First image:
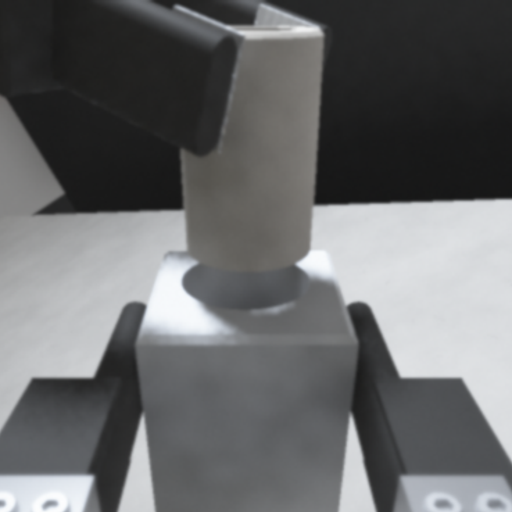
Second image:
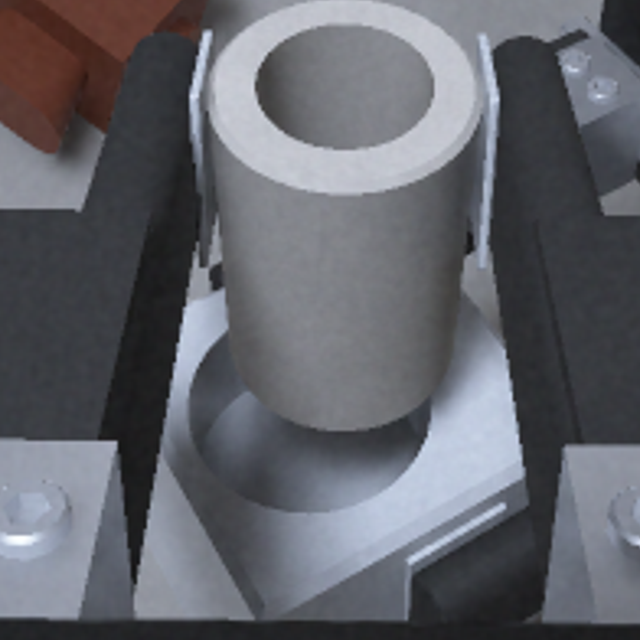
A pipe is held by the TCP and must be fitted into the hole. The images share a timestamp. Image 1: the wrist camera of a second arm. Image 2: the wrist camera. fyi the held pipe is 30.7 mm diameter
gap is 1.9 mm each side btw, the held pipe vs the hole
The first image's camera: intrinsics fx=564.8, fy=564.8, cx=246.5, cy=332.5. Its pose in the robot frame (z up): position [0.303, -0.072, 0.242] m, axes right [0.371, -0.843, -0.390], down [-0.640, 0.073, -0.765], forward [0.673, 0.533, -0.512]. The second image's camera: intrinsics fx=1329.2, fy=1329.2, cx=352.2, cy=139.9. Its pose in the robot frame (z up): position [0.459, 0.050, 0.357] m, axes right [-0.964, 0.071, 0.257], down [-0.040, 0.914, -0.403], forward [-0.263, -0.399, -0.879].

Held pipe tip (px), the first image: (248, 246)
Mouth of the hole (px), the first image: (245, 279)
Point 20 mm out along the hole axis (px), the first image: (245, 206)
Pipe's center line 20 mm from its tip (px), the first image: (248, 164)
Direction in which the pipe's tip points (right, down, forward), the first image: [0.00, 0.86, 0.51]
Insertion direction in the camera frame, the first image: [0.00, 0.86, 0.51]
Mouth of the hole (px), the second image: (310, 401)
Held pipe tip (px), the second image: (342, 332)
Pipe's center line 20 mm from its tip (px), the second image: (343, 240)
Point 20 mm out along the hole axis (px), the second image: (308, 318)
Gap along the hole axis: 11.7 mm
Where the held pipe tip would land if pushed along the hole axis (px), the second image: (341, 379)
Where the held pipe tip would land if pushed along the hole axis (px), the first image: (248, 288)
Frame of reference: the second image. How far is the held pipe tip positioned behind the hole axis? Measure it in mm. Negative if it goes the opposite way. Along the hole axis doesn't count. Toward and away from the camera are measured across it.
+3.5
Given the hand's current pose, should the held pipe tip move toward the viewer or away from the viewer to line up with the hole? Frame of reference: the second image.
Toward
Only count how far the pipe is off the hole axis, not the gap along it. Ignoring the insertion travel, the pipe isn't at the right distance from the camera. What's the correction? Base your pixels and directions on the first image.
Move it farther from the camera.
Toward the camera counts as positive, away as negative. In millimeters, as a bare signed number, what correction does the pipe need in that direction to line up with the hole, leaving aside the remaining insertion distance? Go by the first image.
-5.6
